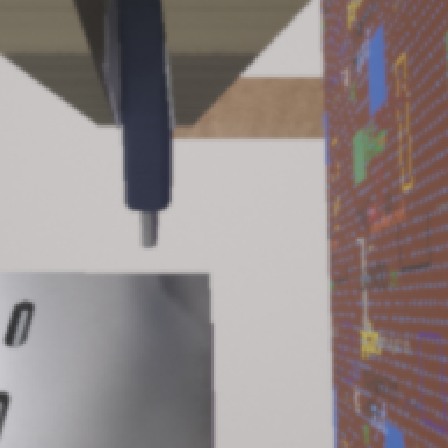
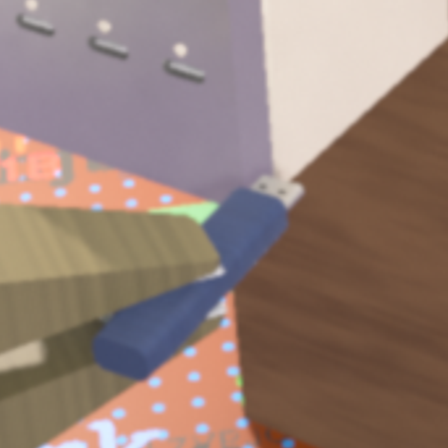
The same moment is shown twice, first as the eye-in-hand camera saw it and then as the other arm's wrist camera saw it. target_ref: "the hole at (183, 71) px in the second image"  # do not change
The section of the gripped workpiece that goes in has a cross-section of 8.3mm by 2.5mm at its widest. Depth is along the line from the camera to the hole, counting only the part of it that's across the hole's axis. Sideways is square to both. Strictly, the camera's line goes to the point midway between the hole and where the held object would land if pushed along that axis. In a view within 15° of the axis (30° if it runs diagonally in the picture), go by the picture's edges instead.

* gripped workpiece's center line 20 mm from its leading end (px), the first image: (147, 116)

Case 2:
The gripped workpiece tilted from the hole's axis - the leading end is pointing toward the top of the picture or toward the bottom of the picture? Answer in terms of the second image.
up

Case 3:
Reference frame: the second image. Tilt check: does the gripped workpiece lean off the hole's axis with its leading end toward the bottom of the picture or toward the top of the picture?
up
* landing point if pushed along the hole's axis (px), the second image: (283, 183)

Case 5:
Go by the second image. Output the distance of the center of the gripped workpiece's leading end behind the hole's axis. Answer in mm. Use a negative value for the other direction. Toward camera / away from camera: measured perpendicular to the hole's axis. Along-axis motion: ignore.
-1

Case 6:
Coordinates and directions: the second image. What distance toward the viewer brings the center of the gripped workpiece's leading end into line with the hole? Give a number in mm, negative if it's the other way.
-1
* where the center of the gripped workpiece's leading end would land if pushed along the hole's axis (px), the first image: (149, 236)
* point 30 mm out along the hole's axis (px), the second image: (69, 160)

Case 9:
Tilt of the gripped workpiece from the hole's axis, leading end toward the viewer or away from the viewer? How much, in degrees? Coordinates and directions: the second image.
away, 3°
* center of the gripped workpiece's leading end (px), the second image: (282, 184)
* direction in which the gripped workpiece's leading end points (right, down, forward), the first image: [0.00, 0.91, 0.41]
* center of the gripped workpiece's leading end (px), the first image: (149, 234)
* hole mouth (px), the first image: (19, 323)
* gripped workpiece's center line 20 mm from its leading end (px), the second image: (220, 251)
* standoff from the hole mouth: 0 mm

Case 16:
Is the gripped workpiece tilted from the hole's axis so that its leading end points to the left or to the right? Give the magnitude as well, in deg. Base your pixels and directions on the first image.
left, 1°
